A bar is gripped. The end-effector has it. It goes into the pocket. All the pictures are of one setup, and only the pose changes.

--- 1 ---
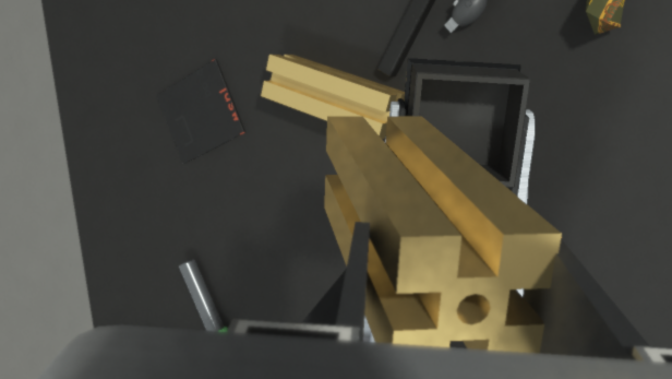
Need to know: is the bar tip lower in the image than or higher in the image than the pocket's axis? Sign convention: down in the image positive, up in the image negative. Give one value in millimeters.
9

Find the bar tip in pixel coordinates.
[372, 162]

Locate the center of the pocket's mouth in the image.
[467, 131]

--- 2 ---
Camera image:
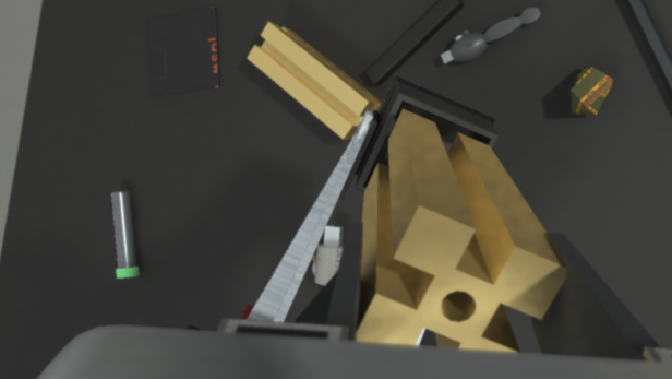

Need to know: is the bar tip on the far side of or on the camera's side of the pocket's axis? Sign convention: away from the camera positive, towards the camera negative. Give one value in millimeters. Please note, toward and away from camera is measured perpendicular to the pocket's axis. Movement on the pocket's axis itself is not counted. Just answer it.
0

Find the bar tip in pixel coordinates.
[425, 169]

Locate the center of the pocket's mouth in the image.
[425, 162]
